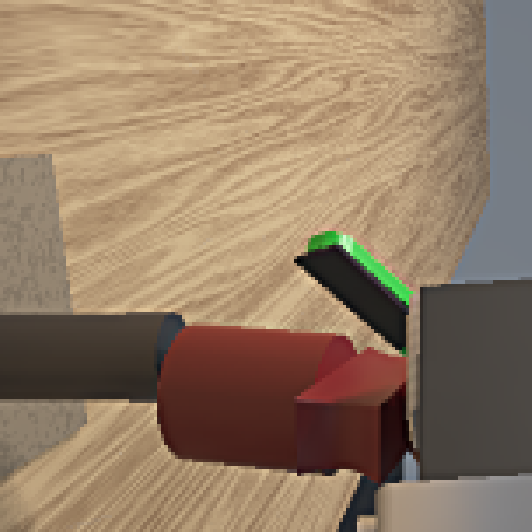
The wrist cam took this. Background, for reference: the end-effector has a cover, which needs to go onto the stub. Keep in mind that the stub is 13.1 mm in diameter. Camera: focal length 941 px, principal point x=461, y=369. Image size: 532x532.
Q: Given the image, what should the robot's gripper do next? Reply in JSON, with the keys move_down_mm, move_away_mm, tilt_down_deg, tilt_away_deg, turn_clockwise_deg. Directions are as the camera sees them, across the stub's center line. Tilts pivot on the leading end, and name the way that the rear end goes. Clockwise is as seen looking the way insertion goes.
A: {"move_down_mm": -5.0, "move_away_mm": 2.8, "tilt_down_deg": -5, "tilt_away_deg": 6, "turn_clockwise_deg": 0}
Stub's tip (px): x=175, y=357
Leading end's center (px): x=192, y=391
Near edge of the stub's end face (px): x=155, y=356
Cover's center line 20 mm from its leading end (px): x=324, y=403
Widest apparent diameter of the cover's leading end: 137 px
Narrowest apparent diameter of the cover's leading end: 67 px
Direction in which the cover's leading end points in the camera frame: [-0.97, -0.08, 0.21]
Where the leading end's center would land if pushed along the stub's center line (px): x=167, y=391
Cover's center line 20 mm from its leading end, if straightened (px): x=329, y=391
